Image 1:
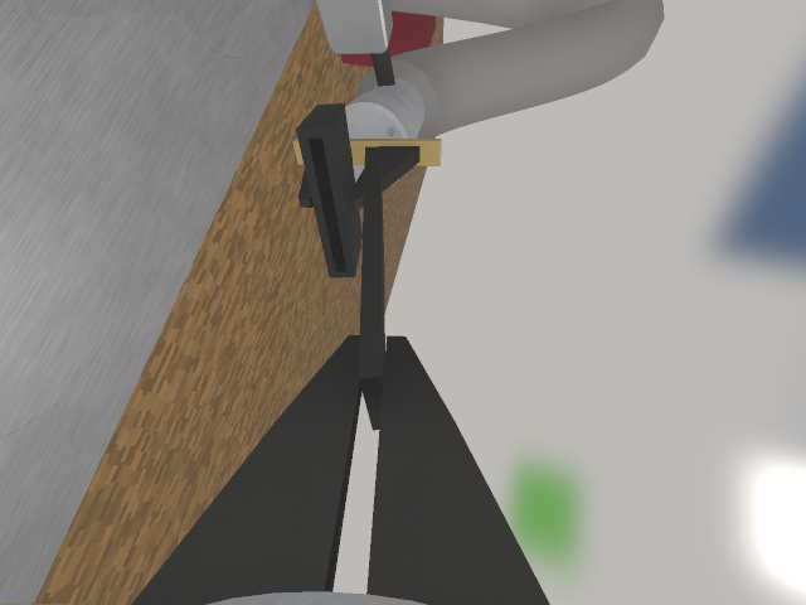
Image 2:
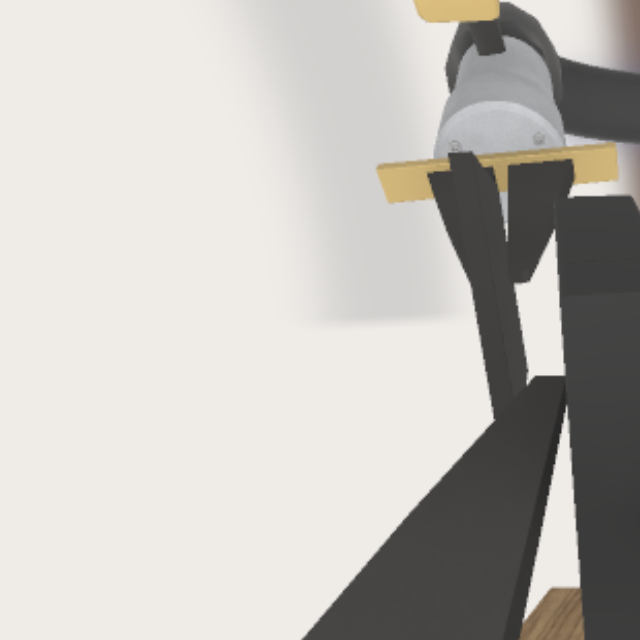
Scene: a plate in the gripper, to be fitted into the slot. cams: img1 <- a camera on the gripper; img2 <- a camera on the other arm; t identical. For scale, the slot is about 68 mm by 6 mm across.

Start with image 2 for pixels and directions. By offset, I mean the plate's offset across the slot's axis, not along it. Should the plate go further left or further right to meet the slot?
right
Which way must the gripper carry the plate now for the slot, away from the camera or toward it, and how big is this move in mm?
Away from the camera, 6 mm.
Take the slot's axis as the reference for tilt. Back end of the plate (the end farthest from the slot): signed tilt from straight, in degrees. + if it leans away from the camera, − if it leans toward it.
20.5°
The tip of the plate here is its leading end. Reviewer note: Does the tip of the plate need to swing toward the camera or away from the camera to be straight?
The tip needs to swing 20.5° away from the camera.
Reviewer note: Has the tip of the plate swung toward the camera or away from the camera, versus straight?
The tip has swung 20.5° toward the camera.
